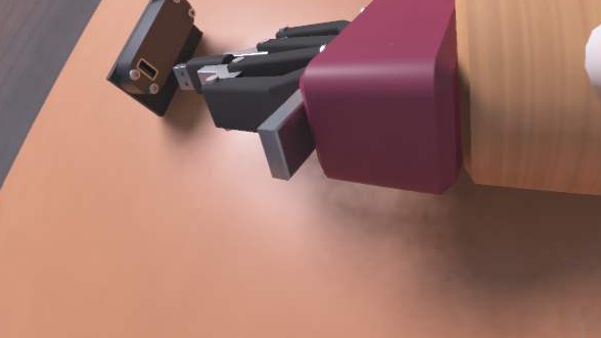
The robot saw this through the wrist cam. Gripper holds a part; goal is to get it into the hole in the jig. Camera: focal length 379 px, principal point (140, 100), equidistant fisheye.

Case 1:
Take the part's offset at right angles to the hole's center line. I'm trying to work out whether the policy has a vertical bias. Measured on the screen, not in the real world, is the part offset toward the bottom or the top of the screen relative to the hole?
Bottom
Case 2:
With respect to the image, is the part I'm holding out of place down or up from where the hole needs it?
down
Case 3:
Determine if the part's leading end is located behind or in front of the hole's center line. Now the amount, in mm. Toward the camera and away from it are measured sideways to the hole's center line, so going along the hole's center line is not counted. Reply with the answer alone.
in front, 7.2 mm
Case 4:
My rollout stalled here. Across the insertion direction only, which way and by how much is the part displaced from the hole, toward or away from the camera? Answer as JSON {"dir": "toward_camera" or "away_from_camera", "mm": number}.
{"dir": "toward_camera", "mm": 7.2}
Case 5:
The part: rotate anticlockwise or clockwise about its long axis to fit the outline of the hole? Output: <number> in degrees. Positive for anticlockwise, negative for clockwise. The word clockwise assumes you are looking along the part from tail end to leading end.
+30
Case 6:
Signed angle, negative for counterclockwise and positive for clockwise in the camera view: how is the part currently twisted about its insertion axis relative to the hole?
30°
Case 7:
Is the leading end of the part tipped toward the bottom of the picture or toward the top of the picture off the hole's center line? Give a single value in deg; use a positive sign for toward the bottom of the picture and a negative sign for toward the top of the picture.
0
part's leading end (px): (180, 77)
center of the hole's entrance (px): (147, 69)
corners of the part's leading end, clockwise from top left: (172, 68), (178, 64), (187, 85), (181, 90)
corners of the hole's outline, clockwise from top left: (141, 59), (156, 71), (153, 78), (137, 67)
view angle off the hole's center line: 34°
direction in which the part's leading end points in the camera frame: [-0.54, -0.01, 0.84]
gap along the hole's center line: 38.5 mm
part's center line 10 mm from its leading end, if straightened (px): (193, 76)
